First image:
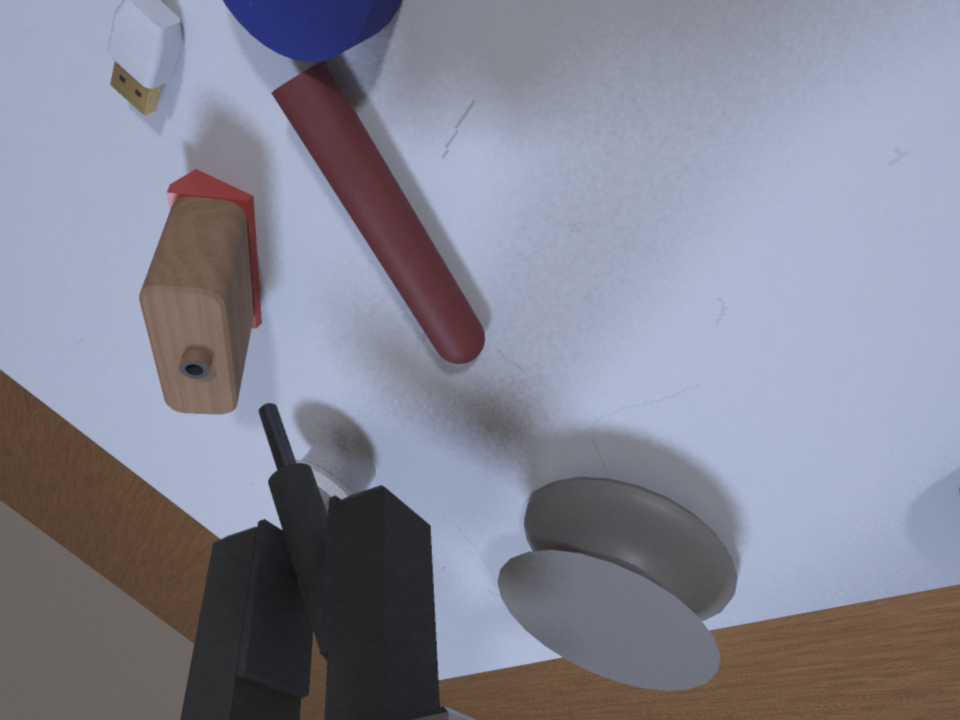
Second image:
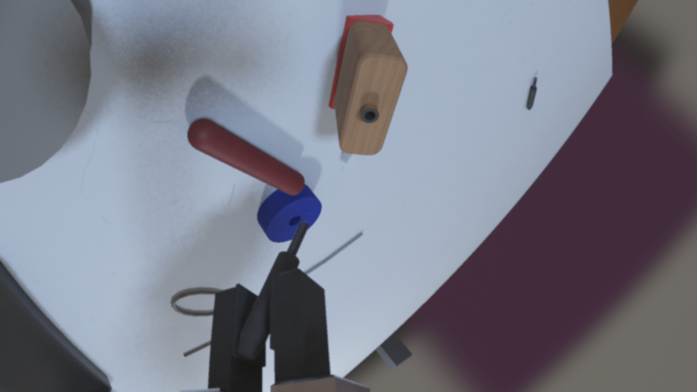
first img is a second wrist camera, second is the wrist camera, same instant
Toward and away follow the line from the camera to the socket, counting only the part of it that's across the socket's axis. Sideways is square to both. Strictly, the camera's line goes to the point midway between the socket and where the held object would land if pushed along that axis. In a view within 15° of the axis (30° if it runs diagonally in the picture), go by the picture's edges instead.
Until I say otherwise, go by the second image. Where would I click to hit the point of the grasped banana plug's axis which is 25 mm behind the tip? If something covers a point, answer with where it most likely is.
(282, 273)

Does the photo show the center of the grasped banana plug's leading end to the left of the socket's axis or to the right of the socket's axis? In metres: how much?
0.0312 m left

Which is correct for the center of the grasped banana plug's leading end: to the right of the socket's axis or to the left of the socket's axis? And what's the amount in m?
0.0312 m left

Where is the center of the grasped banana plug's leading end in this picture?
(304, 223)

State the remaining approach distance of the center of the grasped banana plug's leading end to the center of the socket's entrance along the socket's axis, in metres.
0.0349 m

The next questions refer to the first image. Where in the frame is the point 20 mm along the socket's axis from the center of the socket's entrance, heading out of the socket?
(179, 429)

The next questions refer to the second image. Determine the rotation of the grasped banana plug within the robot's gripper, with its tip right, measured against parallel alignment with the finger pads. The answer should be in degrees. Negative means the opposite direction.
17

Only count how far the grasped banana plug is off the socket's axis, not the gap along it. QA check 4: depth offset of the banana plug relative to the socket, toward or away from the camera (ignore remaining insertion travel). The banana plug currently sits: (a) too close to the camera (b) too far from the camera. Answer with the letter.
b

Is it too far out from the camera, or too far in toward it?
Too far out from the camera, 23.7 mm.

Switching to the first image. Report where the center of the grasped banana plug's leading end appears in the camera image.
(267, 407)

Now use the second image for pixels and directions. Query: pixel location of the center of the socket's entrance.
(369, 115)

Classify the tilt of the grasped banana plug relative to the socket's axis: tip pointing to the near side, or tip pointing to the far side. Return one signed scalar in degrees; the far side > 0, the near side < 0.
5

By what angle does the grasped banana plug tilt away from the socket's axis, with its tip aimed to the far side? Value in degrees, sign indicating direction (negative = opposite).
5

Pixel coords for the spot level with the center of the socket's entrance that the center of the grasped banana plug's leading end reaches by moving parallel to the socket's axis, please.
(304, 164)

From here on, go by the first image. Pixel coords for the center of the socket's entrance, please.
(194, 369)

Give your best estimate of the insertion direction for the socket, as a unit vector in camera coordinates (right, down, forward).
[-0.09, -0.74, 0.66]

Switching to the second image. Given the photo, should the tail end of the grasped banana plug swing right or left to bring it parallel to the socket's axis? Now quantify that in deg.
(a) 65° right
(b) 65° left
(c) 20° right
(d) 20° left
c

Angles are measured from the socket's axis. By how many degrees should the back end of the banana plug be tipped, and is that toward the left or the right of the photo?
20°, toward the right.

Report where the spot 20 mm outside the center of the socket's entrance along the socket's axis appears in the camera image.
(377, 146)

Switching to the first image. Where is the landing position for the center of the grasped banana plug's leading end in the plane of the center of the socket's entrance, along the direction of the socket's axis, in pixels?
(283, 295)

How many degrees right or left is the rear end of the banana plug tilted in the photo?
20° right.

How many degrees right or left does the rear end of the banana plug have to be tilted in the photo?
20° left.
